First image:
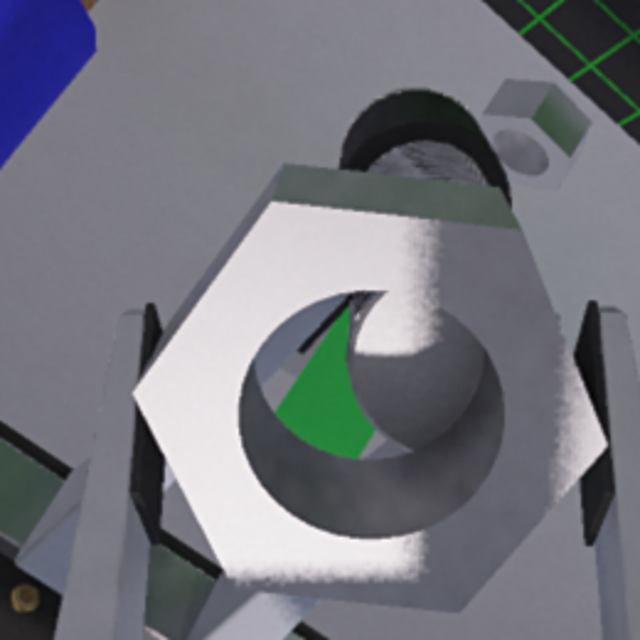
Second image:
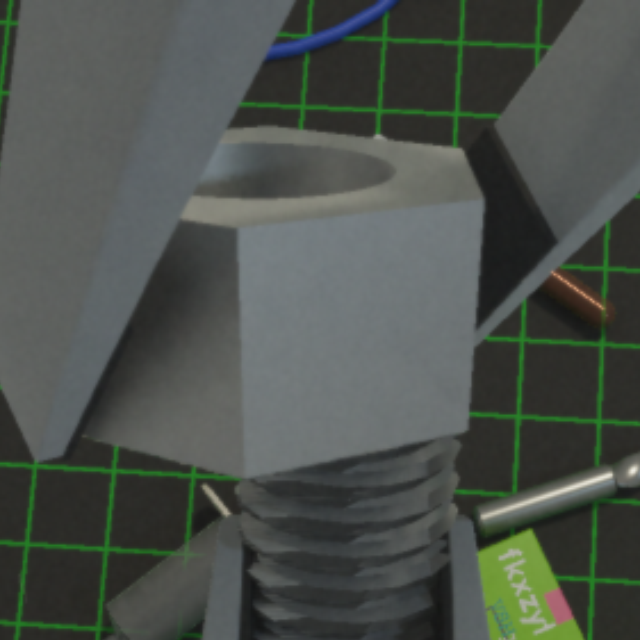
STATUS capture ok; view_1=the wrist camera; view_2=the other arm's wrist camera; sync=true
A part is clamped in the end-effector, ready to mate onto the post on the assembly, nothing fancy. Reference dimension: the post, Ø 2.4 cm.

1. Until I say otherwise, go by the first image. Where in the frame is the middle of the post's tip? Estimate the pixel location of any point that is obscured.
(454, 364)
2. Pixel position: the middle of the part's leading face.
(368, 352)
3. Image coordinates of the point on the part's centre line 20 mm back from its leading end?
(370, 417)
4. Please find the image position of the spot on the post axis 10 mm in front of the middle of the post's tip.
(460, 394)
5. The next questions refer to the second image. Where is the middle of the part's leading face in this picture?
(261, 386)
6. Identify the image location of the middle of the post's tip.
(346, 376)
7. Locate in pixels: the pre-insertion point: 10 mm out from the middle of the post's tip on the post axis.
(346, 277)
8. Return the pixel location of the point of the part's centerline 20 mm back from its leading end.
(256, 172)
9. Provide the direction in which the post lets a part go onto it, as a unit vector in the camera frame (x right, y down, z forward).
[0.00, 0.86, 0.51]
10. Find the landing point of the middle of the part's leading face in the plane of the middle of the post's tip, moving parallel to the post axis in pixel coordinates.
(261, 391)
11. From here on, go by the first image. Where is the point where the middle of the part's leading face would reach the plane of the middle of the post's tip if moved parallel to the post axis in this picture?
(368, 351)
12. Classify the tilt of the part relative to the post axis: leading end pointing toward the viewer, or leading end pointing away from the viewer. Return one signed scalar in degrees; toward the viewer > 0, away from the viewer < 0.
1
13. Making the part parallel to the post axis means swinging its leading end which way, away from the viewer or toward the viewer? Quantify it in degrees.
Away, 1°
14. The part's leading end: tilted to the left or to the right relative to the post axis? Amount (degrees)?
0°
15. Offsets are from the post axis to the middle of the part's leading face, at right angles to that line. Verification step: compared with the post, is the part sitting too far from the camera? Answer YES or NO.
NO
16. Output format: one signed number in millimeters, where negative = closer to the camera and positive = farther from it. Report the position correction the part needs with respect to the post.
3
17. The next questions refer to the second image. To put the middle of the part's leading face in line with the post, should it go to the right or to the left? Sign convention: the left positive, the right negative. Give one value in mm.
-8
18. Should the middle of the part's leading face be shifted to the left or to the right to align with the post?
Right
